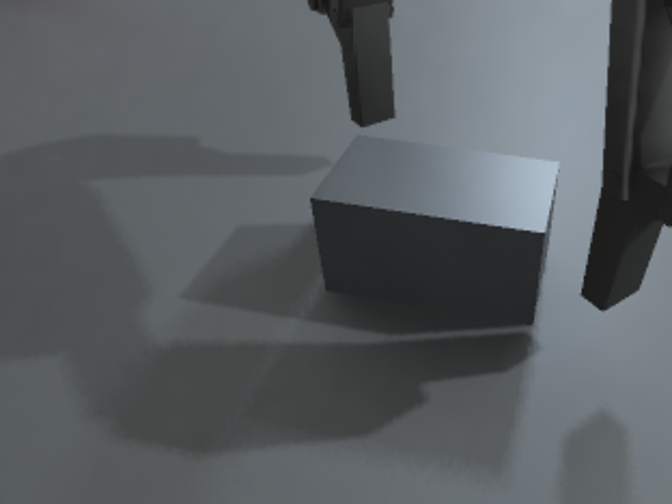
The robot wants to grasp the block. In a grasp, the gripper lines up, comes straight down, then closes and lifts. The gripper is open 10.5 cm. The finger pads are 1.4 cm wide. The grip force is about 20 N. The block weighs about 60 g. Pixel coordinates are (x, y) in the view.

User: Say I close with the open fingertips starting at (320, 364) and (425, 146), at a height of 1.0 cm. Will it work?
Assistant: Yes
